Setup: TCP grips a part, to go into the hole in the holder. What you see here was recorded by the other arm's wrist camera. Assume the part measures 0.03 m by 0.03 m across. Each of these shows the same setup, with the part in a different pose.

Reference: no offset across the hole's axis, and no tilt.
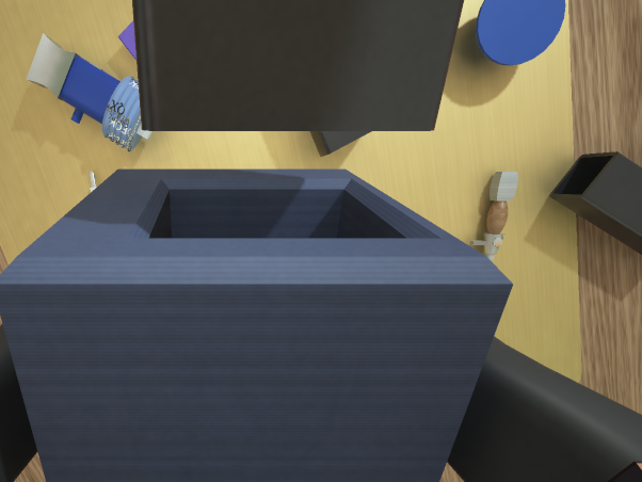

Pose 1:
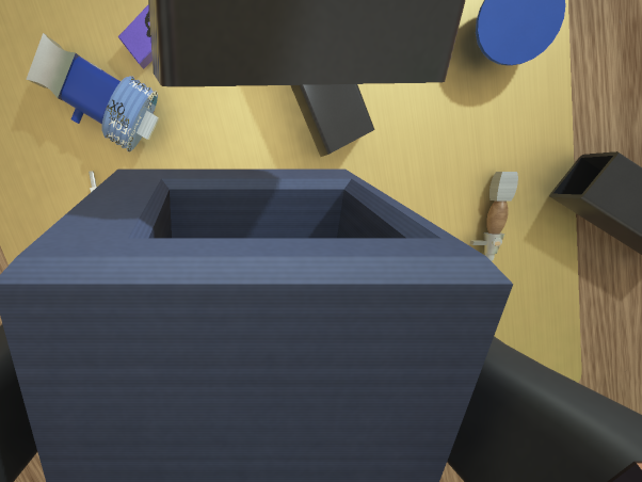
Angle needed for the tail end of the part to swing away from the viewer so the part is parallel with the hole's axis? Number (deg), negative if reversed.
+4

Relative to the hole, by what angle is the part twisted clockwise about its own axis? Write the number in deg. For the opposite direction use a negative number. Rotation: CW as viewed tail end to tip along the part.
-8

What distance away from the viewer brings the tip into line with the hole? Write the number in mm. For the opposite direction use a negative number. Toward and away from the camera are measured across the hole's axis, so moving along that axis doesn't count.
-2.1

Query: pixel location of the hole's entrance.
(267, 201)

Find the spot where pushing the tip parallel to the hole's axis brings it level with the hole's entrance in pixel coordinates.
(266, 197)
